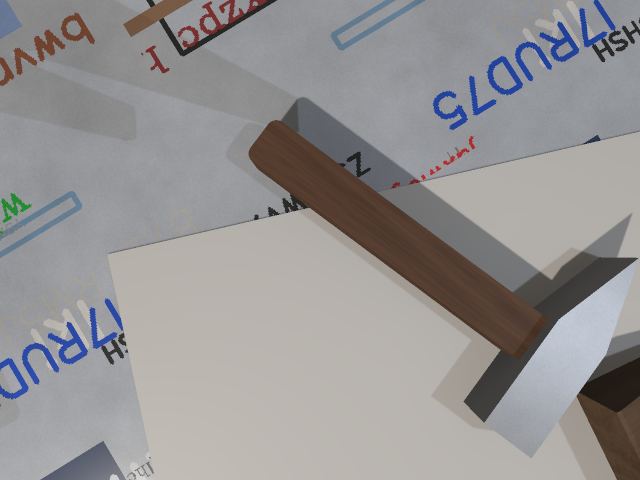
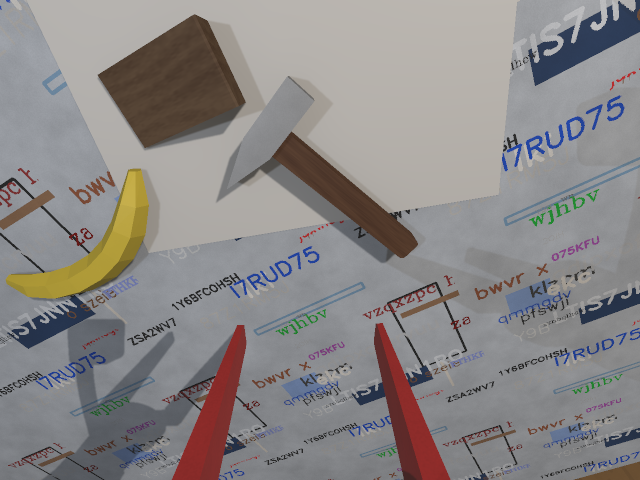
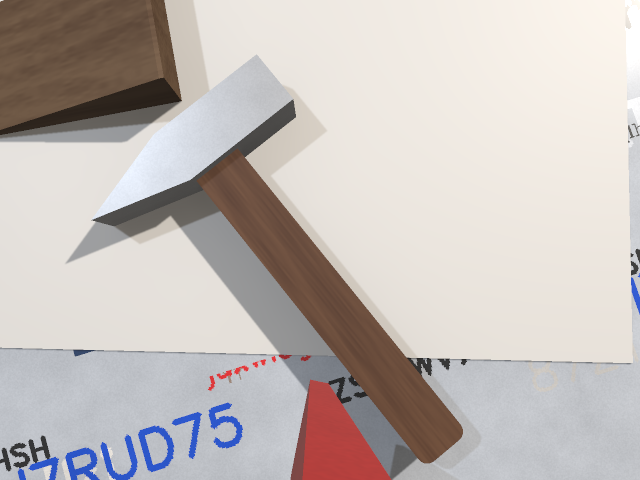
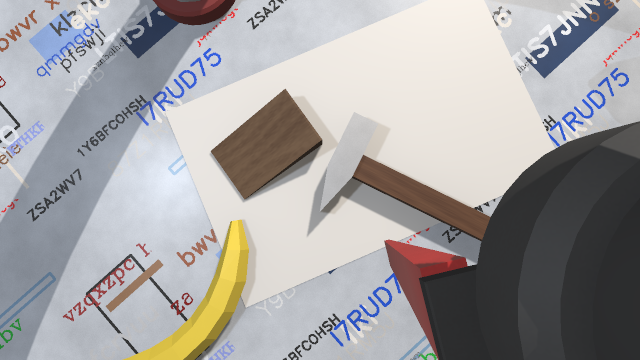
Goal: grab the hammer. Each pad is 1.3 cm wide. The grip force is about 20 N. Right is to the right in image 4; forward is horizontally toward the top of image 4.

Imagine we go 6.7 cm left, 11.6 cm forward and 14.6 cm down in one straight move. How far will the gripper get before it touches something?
About 17.4 cm
